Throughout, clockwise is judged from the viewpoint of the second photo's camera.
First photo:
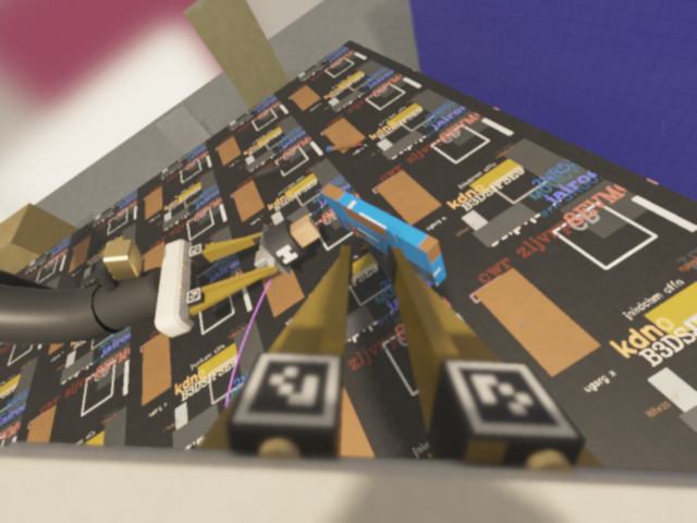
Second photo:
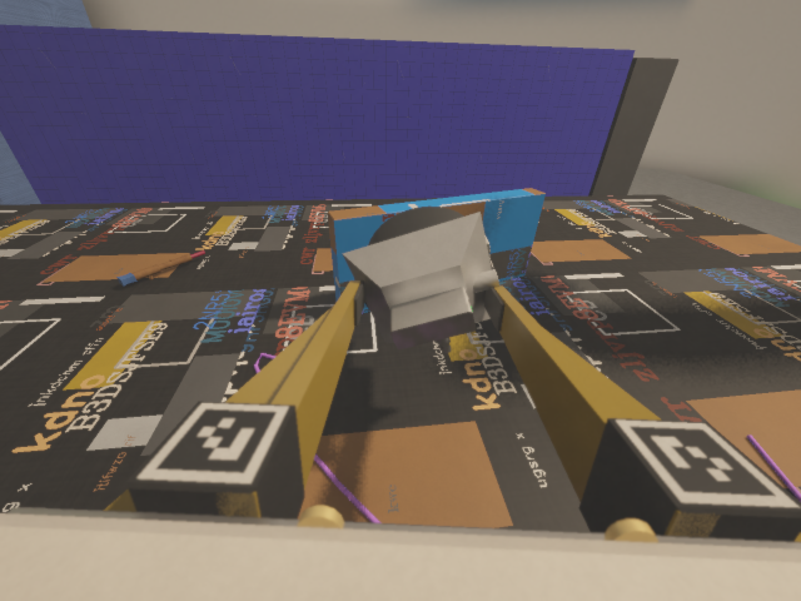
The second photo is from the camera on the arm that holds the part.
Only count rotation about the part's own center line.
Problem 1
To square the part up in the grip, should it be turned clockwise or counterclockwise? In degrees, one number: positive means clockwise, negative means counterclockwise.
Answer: +19
